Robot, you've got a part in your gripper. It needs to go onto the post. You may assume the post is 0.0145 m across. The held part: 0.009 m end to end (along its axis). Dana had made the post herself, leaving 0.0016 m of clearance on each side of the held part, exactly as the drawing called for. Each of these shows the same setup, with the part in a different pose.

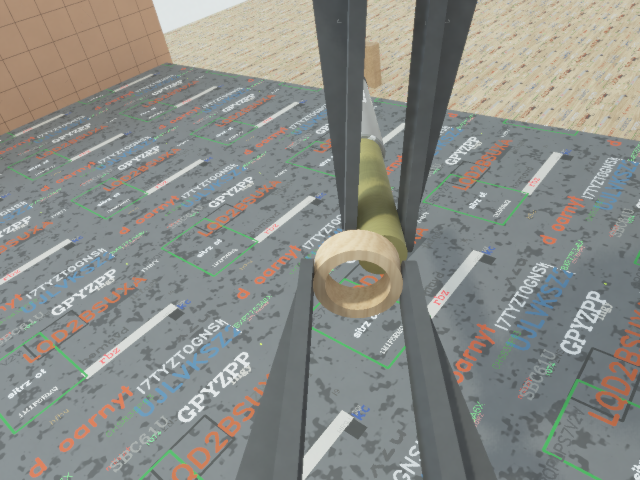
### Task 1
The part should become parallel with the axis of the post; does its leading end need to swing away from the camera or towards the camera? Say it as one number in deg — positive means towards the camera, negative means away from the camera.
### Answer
1
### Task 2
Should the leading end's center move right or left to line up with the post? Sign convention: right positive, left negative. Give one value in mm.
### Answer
8
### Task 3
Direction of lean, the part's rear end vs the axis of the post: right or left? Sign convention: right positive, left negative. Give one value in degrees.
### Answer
-3
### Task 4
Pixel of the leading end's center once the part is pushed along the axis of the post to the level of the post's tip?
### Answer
[355, 257]
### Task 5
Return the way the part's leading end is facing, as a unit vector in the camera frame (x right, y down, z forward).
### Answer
[0.03, -0.59, 0.81]
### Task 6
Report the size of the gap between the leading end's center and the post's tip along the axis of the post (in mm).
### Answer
3

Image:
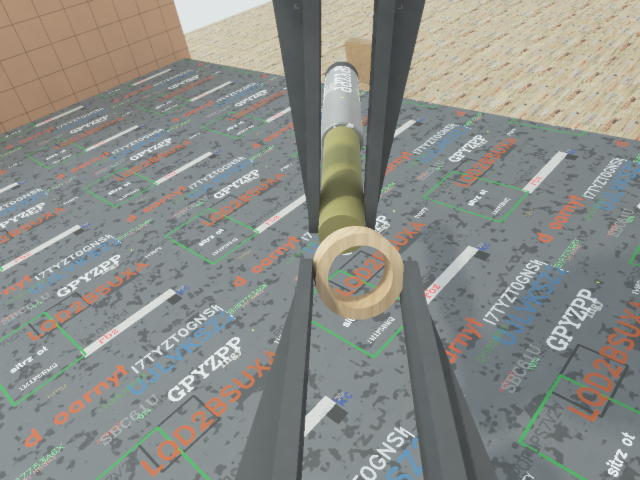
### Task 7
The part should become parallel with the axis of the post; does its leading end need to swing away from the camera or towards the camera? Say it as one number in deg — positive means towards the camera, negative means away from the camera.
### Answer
22
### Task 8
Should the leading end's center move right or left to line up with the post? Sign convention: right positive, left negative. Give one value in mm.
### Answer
-3
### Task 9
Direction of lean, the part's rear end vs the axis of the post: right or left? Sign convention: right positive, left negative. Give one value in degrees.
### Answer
9
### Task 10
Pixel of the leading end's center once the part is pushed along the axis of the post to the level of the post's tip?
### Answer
[353, 243]
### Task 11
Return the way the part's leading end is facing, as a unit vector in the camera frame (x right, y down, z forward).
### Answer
[-0.11, -0.23, 0.97]
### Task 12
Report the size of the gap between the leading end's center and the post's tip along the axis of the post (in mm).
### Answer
11

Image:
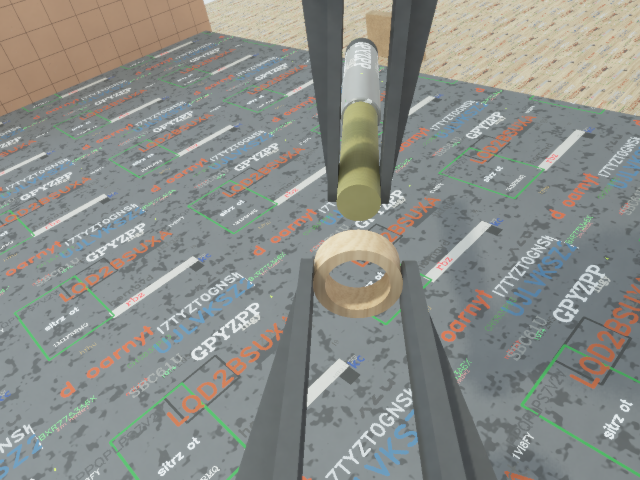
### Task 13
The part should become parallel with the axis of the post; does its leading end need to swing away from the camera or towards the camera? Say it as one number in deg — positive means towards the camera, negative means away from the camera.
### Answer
3
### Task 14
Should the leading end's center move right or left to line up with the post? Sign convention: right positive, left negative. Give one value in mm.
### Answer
0
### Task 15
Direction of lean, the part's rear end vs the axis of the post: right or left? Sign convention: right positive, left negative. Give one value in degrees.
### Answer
2
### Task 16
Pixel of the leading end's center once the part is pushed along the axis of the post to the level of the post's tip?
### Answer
[357, 208]
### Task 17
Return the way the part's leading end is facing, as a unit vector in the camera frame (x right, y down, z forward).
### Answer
[0.03, -0.59, 0.81]
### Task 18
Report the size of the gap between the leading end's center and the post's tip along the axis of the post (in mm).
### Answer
28

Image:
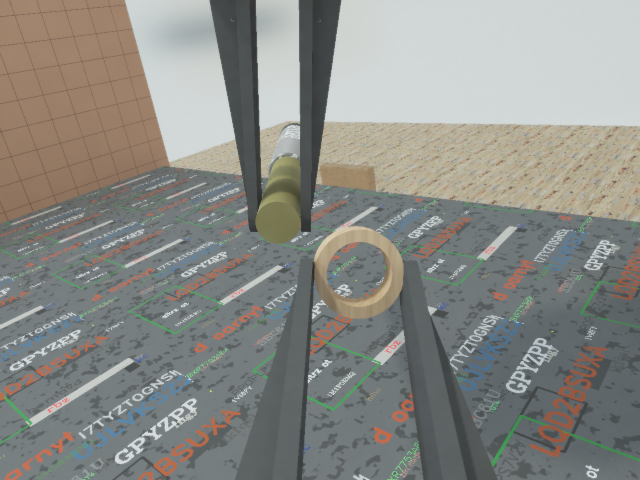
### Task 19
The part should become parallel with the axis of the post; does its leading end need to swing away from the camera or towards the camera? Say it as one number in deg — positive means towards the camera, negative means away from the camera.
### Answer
15
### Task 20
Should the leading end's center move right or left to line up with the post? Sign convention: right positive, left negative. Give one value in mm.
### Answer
-24
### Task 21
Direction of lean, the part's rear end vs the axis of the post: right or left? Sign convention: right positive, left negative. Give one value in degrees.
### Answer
2
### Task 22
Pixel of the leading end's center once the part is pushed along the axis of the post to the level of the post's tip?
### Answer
[350, 239]
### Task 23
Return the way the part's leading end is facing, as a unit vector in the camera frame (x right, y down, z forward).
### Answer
[-0.05, -0.12, 0.99]
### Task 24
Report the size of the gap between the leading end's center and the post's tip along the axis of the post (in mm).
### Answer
22

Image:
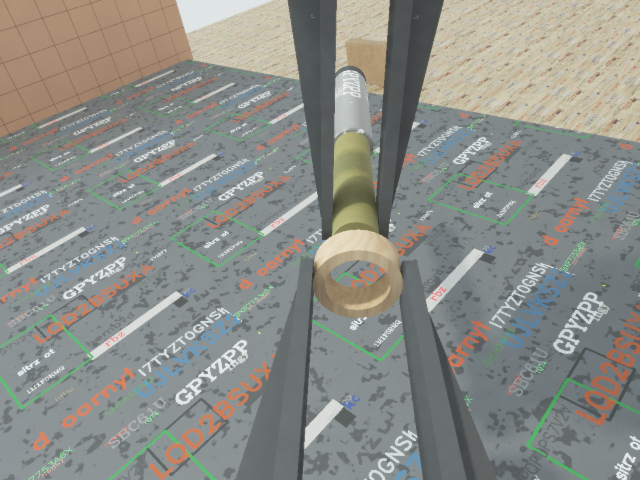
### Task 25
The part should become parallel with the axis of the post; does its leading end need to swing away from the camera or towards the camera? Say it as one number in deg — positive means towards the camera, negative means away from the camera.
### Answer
0
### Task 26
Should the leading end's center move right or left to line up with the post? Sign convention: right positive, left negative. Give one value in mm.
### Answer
0
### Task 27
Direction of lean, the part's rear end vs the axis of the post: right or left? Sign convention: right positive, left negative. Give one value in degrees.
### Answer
0
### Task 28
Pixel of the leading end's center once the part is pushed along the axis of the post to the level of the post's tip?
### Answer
[355, 242]
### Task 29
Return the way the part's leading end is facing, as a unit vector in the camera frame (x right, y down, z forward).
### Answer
[0.03, -0.59, 0.81]
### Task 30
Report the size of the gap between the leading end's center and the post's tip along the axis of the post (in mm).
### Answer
11

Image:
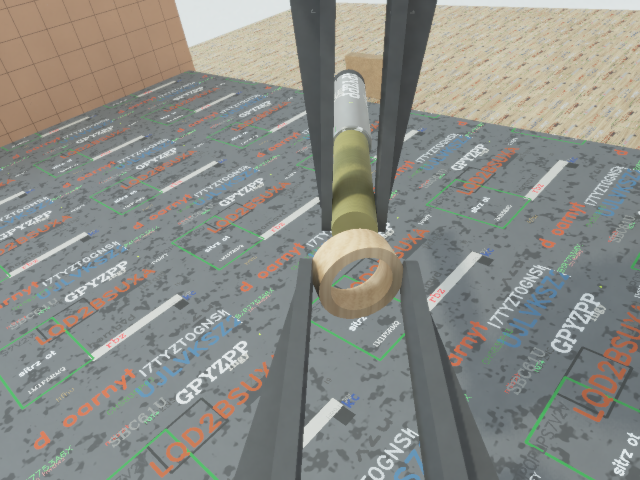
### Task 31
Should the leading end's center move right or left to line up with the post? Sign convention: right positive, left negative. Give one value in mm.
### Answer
2
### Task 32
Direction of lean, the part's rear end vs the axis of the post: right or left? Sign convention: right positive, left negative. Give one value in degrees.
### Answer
18
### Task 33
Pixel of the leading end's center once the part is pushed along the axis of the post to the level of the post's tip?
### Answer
[349, 233]
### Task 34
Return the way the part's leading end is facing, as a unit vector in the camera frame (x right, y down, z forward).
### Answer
[-0.28, -0.54, 0.79]
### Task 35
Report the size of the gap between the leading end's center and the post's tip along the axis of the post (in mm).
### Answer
16

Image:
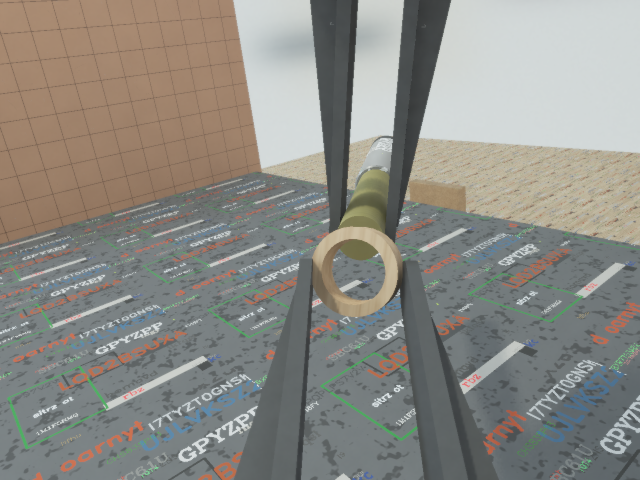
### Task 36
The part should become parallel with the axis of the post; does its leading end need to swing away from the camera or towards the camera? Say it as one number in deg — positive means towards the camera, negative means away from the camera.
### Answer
16
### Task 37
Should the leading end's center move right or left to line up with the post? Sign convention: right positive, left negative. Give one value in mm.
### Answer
-3
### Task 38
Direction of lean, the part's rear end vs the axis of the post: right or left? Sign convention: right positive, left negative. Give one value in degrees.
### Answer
-13
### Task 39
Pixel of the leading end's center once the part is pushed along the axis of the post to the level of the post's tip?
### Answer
[365, 254]
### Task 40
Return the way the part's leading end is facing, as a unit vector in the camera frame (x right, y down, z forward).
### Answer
[0.33, -0.01, 0.94]
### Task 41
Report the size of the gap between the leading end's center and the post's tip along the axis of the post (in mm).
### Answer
11

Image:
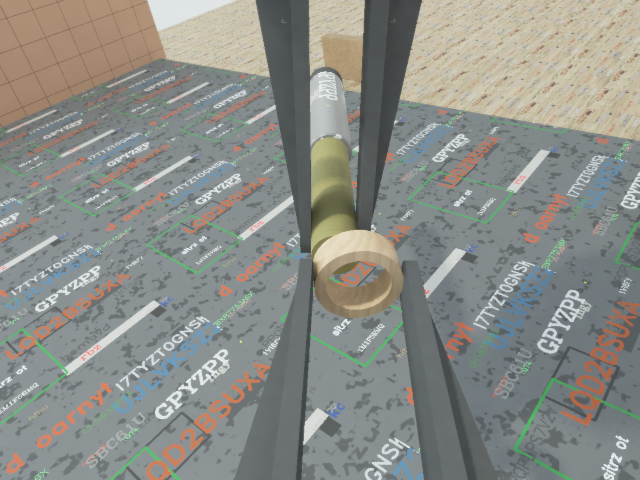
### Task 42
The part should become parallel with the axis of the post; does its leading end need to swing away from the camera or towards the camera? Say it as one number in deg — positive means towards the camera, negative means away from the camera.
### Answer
-1
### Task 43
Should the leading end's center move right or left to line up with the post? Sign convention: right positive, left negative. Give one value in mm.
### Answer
-5
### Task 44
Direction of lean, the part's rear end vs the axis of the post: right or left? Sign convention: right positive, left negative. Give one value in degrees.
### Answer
3
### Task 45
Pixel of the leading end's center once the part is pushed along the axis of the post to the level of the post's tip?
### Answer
[354, 256]
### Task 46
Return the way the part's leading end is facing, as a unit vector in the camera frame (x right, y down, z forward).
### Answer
[-0.06, -0.60, 0.80]
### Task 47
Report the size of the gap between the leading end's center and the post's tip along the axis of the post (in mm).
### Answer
3
